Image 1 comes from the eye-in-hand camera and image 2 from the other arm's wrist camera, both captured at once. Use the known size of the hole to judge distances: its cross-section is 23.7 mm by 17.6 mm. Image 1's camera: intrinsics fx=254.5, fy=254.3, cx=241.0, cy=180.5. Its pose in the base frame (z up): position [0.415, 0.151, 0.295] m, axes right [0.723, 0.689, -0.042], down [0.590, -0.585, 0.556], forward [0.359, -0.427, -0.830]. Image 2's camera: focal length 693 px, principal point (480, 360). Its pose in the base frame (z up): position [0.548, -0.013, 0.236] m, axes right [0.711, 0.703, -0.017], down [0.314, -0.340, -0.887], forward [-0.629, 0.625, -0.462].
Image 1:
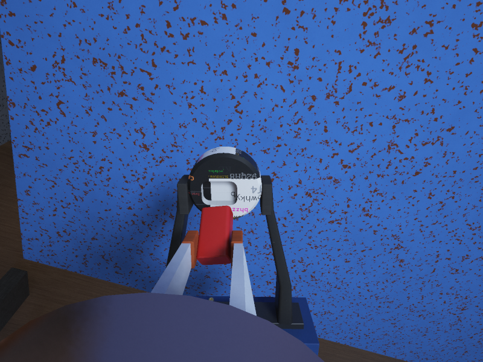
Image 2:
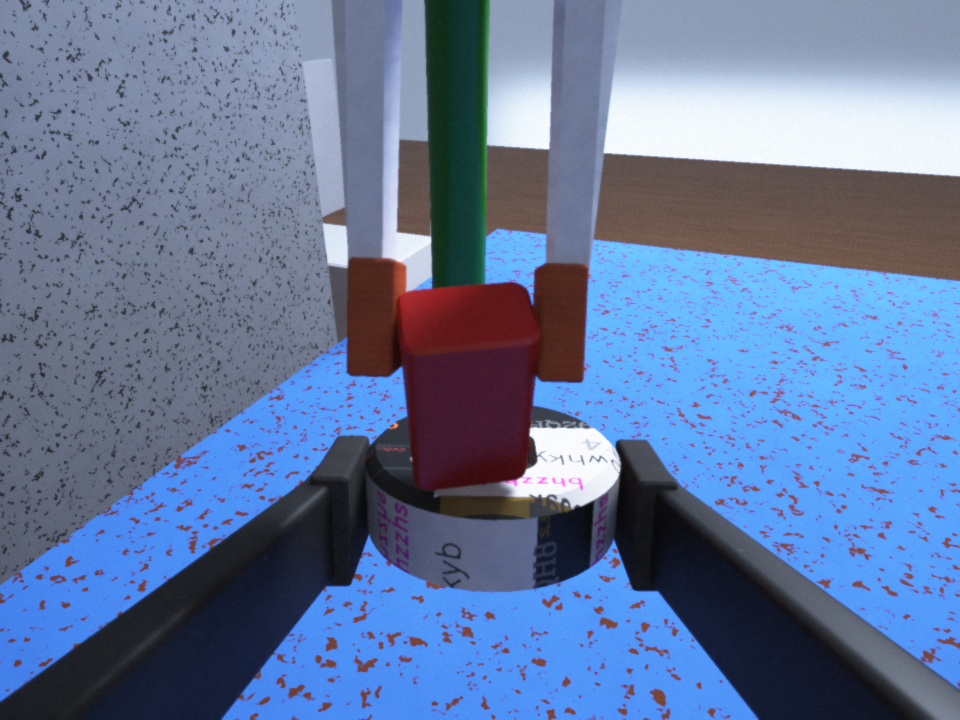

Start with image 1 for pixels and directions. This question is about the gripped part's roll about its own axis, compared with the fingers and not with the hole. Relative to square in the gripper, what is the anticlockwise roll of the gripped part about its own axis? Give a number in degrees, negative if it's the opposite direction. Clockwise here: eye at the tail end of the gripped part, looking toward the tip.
9.8
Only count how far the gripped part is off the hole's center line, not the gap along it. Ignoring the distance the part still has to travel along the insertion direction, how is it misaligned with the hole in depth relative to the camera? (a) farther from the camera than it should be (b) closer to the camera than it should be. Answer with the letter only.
a
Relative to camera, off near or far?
Far
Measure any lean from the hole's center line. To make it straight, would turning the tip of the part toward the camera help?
No
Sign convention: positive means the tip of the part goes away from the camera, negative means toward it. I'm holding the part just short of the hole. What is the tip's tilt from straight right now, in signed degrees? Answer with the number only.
-28.0
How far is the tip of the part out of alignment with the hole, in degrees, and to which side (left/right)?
6.4 degrees, left
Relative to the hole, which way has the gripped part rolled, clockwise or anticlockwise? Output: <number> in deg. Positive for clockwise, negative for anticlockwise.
-9.5
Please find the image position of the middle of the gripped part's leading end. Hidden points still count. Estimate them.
(217, 211)
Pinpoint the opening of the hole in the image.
(219, 193)
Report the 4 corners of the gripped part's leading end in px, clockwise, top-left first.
(202, 207), (229, 205), (232, 214), (207, 216)
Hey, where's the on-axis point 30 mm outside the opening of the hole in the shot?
(214, 217)
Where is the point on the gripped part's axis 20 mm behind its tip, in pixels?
(215, 239)
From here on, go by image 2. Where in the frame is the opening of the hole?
(474, 449)
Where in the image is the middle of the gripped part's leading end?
(467, 455)
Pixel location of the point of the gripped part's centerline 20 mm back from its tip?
(466, 379)
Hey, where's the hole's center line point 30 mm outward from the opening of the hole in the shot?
(475, 296)
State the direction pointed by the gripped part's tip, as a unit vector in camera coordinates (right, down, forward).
[-0.01, 0.69, 0.73]
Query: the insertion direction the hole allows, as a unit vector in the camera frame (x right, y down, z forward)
[-0.01, 0.95, 0.31]
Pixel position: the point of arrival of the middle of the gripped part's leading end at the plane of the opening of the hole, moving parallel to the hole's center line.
(467, 476)
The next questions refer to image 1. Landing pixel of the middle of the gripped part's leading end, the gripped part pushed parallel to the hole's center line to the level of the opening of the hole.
(218, 208)
